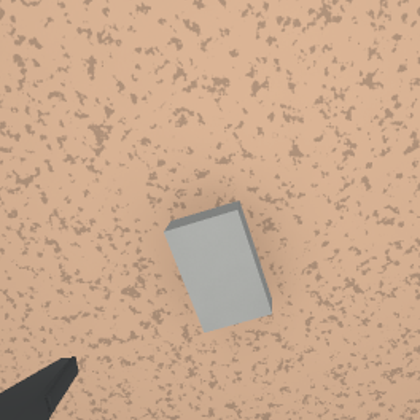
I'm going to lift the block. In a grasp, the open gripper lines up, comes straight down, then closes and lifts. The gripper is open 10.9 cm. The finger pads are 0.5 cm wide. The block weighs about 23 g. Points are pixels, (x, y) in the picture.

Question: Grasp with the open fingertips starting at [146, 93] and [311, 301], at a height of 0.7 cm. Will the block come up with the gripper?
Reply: No.
